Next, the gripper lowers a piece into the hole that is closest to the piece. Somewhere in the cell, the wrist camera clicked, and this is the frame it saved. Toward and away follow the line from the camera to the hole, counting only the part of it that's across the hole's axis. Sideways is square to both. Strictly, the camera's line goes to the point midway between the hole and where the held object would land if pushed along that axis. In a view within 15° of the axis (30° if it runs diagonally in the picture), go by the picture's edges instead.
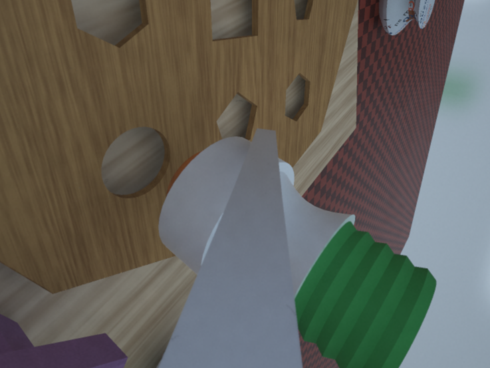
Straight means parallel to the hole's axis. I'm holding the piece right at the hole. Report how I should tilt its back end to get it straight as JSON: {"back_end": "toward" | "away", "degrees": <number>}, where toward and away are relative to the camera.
{"back_end": "toward", "degrees": 8}
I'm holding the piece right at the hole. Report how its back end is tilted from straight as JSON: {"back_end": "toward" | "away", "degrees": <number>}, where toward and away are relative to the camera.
{"back_end": "away", "degrees": 8}
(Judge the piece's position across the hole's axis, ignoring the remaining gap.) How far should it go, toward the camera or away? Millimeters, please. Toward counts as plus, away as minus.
+11.0 mm
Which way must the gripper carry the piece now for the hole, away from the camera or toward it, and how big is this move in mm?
Toward the camera, 11.0 mm.
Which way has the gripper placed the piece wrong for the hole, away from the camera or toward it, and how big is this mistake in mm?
Away from the camera, 11.0 mm.
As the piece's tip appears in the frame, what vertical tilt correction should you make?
Tip tilted down
